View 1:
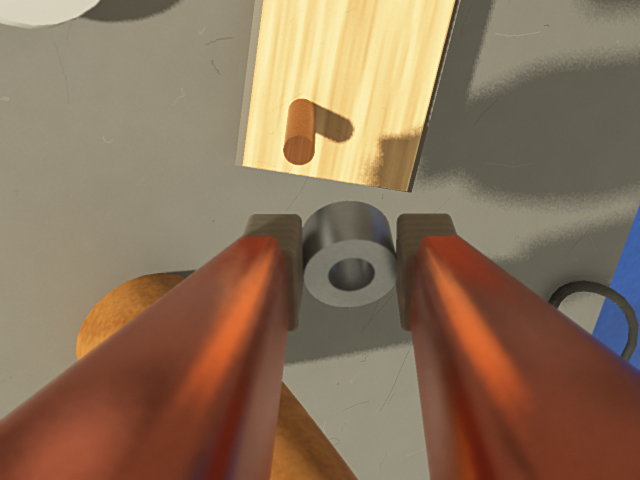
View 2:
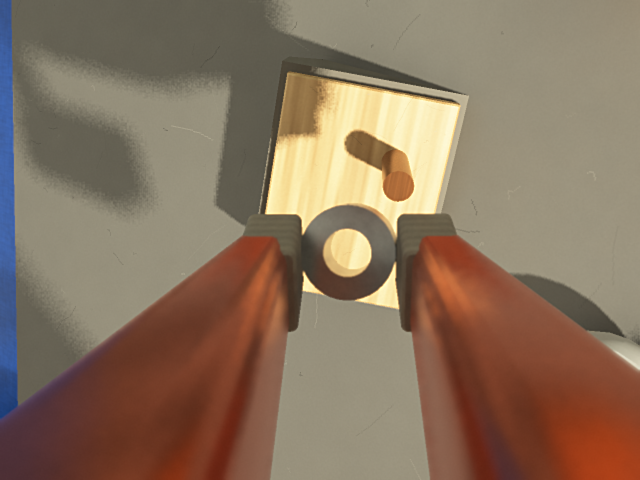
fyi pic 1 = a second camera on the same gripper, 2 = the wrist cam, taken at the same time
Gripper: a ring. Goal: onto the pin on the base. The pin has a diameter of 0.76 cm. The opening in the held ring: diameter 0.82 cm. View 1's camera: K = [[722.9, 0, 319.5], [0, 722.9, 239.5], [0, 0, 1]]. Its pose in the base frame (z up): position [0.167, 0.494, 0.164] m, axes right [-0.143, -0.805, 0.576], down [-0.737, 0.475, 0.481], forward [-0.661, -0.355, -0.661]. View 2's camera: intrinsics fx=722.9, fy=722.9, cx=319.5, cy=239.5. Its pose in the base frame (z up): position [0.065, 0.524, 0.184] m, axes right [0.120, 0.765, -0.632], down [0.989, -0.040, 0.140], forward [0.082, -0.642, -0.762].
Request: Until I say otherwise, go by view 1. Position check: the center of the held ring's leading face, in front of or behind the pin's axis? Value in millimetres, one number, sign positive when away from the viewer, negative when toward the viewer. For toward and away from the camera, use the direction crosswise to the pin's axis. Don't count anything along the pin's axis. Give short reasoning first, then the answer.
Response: View 1: leading end at (345, 234), pin at (299, 150)
View 2: leading end at (352, 247), pin at (398, 186)
Let g be the gap along the axis, d the offset away from view 1's camera, and s the offset to the right in view 1
s ≈ 9.9 mm
In view 1 it looks 14.6 mm out along the axis: 0.38 g + 0.92 d - 0.07 s = 14.6
In view 2 it looks 9.9 mm out along the axis: 0.24 g - 0.95 d - 0.18 s = 9.9
Solving: g = 43.4 mm, d = -1.3 mm
So: -1.3
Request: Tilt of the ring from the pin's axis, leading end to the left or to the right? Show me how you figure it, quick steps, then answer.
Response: Leading end at (345, 234)
10 mm back along its center line: (351, 272)
If it were straight, that would be at (347, 262)
The difference has a component of 4.4 px to the right
At about 5.76 px/mm, that's 4.4 / 5.76 = 0.8 mm
Its tail end leans asin(0.8 / 10) = 5° that way, so its leading end points to the left
So: Left
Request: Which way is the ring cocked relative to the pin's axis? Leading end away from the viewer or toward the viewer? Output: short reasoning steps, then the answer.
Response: If it were straight, the ring would be seen about 29° from end-on
It's seen about 42° from end-on
Its tail end leans 42 - 29 = 13° away from the viewer, so its leading end points toward the viewer
So: Toward
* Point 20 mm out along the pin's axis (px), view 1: (296, 186)
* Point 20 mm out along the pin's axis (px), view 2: (401, 208)
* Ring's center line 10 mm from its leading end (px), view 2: (347, 252)
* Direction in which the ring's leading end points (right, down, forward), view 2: [0.14, -0.08, 0.99]
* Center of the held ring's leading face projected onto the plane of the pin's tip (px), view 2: (357, 190)
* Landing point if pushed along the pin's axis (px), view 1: (340, 146)
